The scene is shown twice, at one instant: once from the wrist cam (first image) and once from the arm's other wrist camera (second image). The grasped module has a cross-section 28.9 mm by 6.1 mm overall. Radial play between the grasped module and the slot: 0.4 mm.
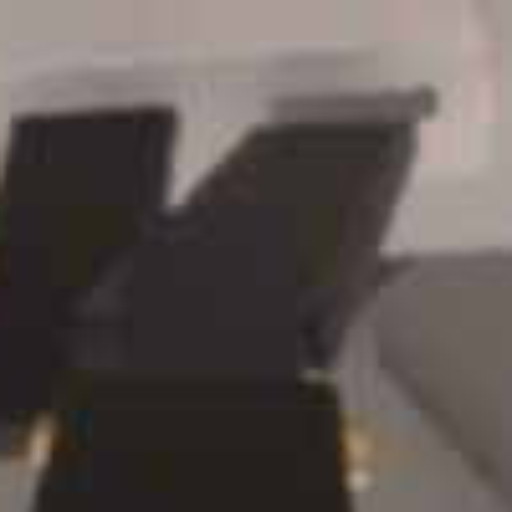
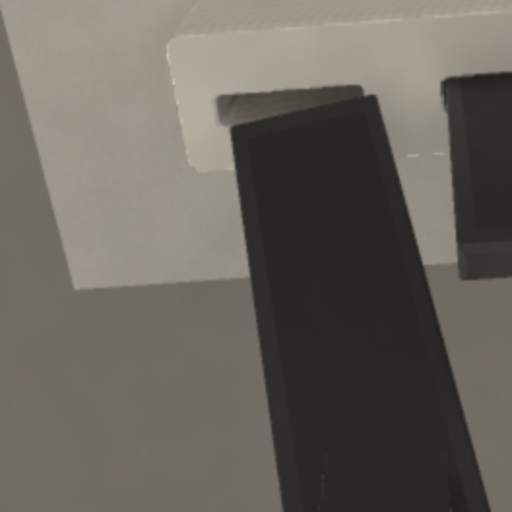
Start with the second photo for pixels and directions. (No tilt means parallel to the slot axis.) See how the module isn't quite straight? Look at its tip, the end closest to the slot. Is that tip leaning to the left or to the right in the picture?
Left

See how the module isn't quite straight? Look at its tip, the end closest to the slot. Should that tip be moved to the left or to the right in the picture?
Right

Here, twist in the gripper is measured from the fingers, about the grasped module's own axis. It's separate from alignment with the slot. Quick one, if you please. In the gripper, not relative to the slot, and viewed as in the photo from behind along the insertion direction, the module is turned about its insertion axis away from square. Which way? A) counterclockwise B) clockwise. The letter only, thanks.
A

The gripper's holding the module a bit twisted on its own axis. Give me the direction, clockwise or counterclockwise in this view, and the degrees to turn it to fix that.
Clockwise, 11.0°

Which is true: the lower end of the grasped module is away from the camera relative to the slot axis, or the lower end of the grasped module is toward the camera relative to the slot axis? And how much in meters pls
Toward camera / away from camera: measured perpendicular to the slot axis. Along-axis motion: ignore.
toward, 0.0018 m

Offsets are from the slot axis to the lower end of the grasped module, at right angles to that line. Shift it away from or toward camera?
Away

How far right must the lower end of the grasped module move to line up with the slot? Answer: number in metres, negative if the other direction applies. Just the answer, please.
-0.0031

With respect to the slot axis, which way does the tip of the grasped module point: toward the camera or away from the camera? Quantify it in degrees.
toward, 20.5 deg

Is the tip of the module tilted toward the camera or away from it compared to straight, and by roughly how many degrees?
Toward the camera, 20.5°
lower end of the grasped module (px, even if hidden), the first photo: (334, 138)
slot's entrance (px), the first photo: (352, 110)
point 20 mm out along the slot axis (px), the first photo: (361, 189)
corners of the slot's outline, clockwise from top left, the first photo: (266, 100), (437, 89), (438, 121), (269, 132)
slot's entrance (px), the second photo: (290, 107)
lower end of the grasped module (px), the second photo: (304, 115)
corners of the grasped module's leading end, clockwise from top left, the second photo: (234, 124), (371, 93), (373, 107), (238, 138)
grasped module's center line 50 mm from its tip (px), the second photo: (350, 338)
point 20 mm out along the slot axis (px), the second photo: (278, 148)
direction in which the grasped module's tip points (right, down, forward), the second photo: [-0.22, -0.74, 0.64]
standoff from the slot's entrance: 0.0065 m
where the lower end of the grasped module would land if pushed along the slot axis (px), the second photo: (308, 103)
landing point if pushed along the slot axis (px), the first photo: (332, 114)

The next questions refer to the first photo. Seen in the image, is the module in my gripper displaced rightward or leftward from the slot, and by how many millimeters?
Leftward, 3.6 mm
